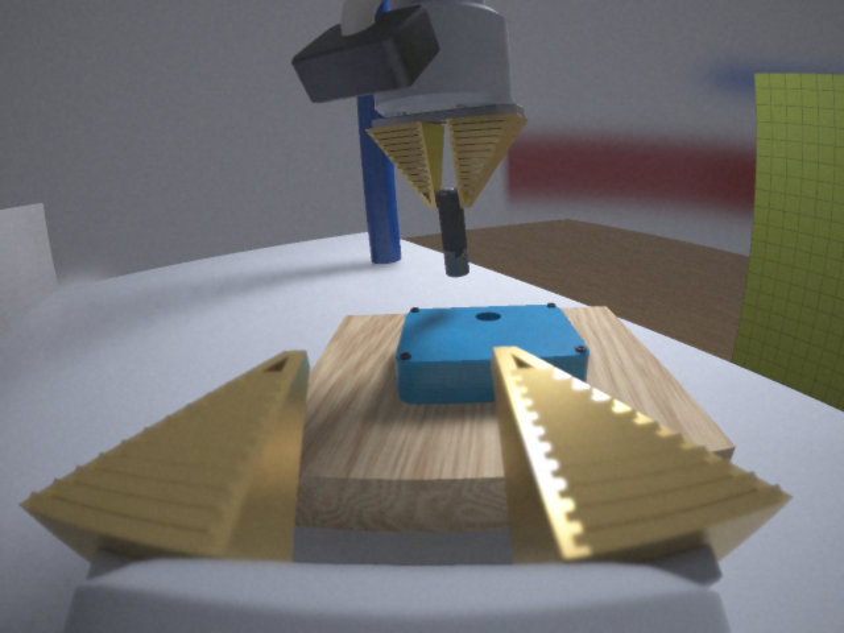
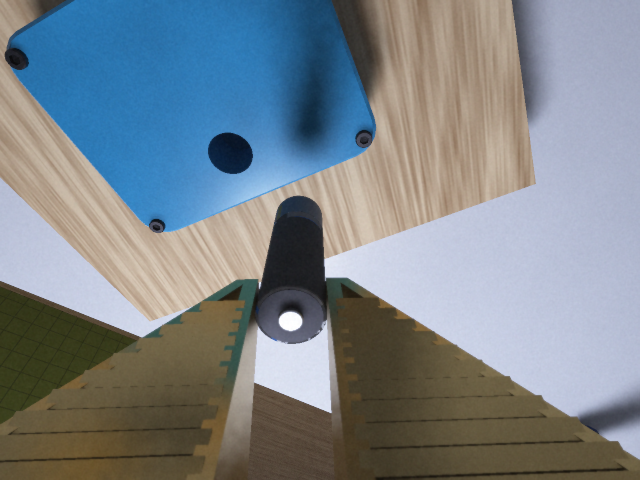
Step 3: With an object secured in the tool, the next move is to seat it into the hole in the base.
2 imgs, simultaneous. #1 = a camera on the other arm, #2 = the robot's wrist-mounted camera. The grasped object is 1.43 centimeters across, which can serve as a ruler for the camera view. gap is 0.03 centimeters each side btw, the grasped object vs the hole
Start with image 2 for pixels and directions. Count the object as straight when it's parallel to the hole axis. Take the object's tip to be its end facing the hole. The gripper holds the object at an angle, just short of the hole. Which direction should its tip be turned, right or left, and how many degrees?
Left, 2.7 degrees
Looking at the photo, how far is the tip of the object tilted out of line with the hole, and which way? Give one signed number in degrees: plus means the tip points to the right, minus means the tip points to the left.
2.7°
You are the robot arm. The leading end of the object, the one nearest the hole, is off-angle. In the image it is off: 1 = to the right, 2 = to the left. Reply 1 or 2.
1
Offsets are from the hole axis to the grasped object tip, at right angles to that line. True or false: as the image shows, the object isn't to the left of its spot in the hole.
True
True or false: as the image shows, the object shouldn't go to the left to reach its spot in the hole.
False
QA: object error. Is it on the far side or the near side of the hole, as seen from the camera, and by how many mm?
Far side, 5.6 mm
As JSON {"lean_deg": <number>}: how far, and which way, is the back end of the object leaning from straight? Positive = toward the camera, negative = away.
{"lean_deg": 9.5}
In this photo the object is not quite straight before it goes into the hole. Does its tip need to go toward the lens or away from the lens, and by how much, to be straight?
Toward the lens, 9.5°
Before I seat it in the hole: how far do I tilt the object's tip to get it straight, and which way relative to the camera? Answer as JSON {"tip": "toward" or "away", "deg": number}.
{"tip": "toward", "deg": 9.5}
